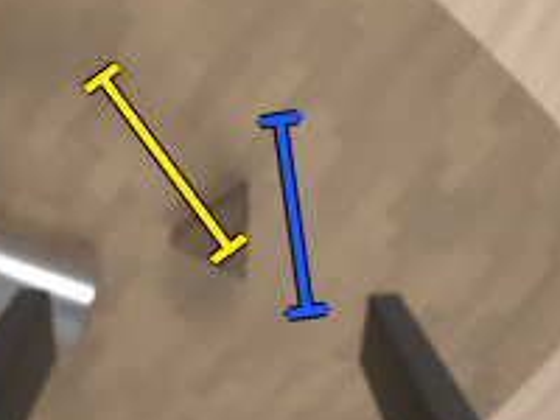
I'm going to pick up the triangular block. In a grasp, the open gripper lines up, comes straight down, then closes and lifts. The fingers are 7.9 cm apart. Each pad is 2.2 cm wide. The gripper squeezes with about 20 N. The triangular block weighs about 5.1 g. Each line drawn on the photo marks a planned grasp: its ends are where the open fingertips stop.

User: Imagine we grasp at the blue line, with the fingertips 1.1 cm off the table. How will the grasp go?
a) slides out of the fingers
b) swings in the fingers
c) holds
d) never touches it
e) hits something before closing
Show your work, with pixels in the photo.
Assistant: Open fingertips: [279, 119] and [307, 311]
Way in: clear.
Between the pads: nothing. They close 0.4 cm to the side of it.
Answer: d
